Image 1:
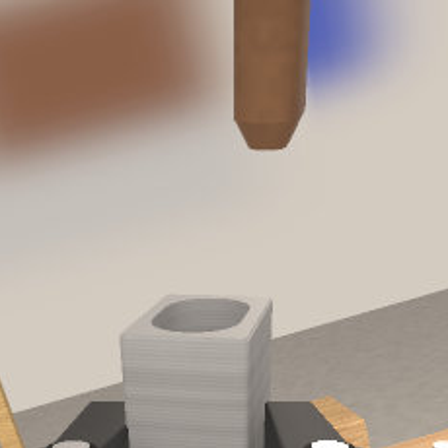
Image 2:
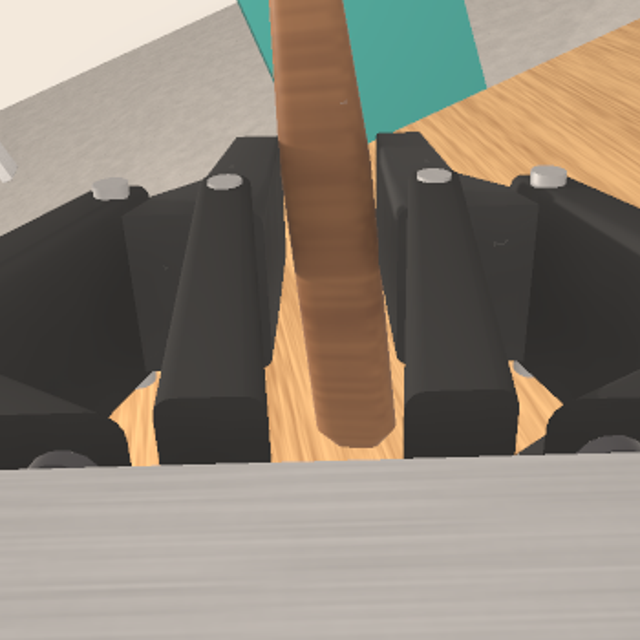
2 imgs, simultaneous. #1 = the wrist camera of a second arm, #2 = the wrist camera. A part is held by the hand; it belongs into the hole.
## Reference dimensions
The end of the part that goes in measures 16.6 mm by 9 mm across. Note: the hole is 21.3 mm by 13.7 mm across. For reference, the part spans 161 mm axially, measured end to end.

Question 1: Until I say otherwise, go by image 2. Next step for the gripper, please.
Tilt the part's back end 8° left, pivoting on its leading end. Move the part 3.5 mm right and 10.9 mm toward the camera. Then guide it straight in.
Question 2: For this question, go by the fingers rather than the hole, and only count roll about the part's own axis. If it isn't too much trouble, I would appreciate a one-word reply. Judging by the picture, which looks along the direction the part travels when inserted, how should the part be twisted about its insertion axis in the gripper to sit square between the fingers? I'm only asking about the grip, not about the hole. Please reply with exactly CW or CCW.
CCW
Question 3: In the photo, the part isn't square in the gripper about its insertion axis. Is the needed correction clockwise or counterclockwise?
Counterclockwise
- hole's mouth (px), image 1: (201, 313)
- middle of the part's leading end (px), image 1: (269, 143)
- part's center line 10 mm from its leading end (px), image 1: (271, 65)
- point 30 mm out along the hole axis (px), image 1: (197, 95)
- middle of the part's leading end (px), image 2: (357, 438)
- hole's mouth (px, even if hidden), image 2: (411, 560)
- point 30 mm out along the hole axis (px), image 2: (377, 442)
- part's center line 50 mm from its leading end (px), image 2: (331, 215)
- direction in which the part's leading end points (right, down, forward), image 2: [0.11, 0.94, 0.32]
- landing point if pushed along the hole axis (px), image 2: (384, 525)
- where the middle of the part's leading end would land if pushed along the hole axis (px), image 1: (266, 305)
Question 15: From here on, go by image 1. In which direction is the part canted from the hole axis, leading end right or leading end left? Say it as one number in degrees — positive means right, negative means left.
0
